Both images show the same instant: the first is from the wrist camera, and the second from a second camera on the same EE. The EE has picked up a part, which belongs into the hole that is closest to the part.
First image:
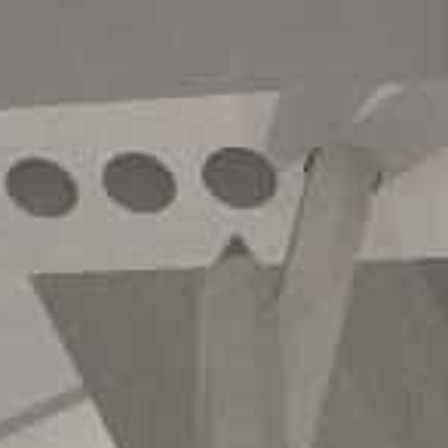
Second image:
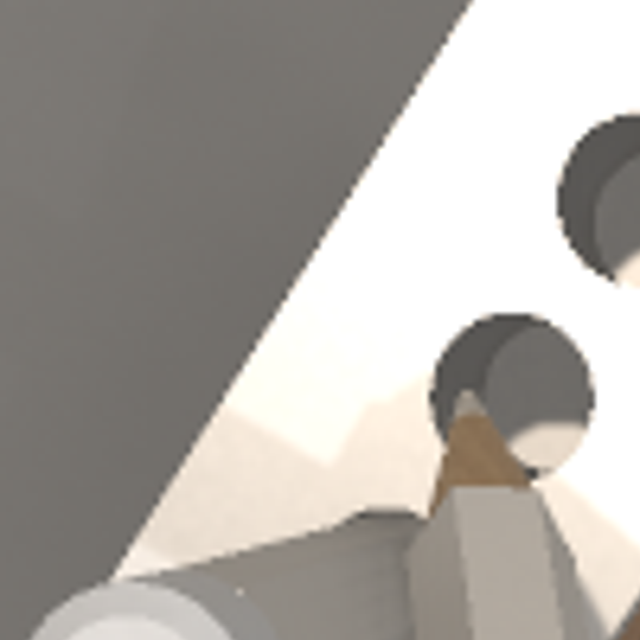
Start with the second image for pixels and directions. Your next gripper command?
Tilt the part's back end 8° left and 24° up in the image, pivoting on its leading end. Shift the part 1.6 mm right. Then slide it straight in.
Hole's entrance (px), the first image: (239, 178)
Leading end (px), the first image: (235, 236)
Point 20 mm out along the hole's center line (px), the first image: (201, 305)
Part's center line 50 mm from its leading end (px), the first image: (241, 423)
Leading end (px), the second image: (467, 397)
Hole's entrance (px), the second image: (512, 397)
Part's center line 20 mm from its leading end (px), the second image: (495, 588)
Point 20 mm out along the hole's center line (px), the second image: (480, 398)
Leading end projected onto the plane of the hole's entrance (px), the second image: (479, 397)
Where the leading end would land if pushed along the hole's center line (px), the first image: (249, 187)

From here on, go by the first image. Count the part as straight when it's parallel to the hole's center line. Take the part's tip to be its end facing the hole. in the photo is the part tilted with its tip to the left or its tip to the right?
left

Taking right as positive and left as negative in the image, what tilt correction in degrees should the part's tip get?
5°
